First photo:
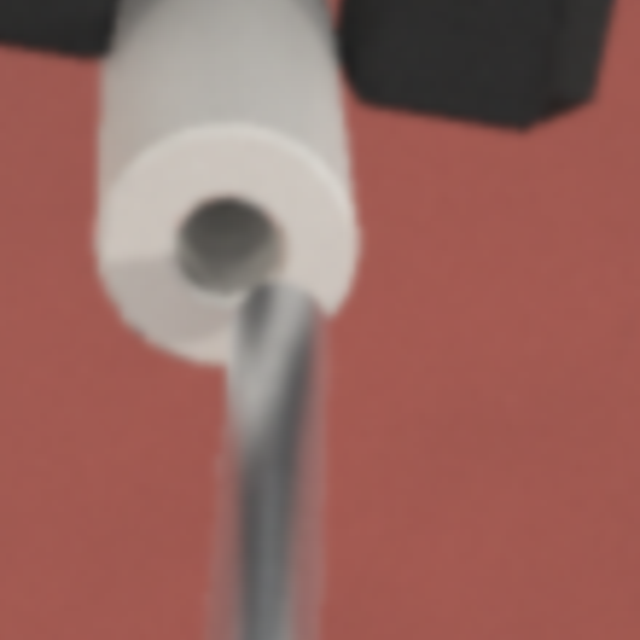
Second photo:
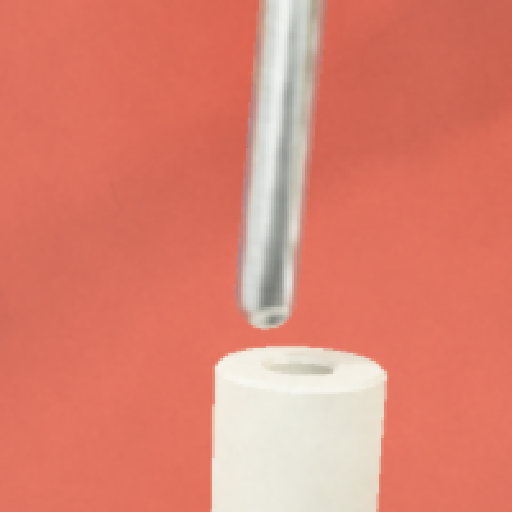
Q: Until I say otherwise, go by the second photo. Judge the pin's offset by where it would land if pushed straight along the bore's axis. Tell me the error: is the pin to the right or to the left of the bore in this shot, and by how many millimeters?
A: To the left, 2.8 millimeters

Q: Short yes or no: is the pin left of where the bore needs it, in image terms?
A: Yes

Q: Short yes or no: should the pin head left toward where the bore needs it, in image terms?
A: No

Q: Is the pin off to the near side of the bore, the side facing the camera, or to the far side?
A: far

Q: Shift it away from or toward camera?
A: Toward

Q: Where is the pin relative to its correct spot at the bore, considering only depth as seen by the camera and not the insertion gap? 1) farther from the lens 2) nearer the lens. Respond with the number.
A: 1

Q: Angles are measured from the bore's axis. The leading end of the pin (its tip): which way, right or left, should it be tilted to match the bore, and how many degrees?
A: Right, 3°

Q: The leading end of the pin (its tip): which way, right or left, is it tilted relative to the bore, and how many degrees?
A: Left, 3°

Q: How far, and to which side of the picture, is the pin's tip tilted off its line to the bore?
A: 3° to the left
